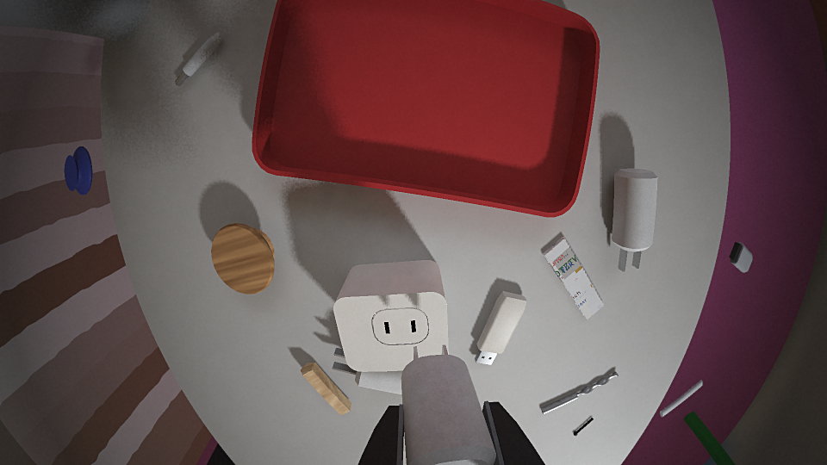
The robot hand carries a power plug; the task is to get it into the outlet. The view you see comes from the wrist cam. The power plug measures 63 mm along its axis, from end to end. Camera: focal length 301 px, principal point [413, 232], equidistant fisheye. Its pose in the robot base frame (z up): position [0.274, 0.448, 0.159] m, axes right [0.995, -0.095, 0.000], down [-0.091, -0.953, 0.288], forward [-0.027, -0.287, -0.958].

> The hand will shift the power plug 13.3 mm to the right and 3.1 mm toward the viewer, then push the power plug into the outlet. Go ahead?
No. That move goes the wrong way. Tilt the power plug's rear end 4° to the left, pivoting on its leading end. Roll it 5° anticlockwise, as seen from its rear end. Shift the power plug 13.3 mm to the left and 3.1 mm toward the viewer. Then push it straight in.

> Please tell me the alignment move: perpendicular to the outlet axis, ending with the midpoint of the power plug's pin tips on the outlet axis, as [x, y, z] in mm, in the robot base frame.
[-13.0, 4.3, 0.0]

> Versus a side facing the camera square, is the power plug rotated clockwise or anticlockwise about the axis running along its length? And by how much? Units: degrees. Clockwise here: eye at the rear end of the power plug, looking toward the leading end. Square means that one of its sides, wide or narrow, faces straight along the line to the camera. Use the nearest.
Clockwise, 10°

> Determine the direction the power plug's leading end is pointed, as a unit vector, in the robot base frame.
[-0.07, 0.00, -1.00]

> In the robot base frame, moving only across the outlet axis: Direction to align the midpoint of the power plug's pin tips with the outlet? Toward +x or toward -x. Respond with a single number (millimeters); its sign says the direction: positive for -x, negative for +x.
13.0

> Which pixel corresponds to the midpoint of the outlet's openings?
[400, 327]

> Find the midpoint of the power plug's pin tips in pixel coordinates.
[429, 350]

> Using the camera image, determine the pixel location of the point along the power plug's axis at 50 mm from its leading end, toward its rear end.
[446, 443]

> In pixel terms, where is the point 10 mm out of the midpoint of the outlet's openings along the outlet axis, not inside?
[399, 339]

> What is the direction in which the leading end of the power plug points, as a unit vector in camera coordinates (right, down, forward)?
[-0.07, -0.28, 0.96]

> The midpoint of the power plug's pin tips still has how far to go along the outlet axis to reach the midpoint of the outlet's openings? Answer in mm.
14.3 mm

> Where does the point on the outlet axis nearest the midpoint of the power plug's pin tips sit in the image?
[399, 345]

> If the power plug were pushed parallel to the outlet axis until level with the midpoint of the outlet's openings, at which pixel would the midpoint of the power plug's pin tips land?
[427, 332]

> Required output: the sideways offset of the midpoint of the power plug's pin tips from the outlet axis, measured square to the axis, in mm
13.7 mm
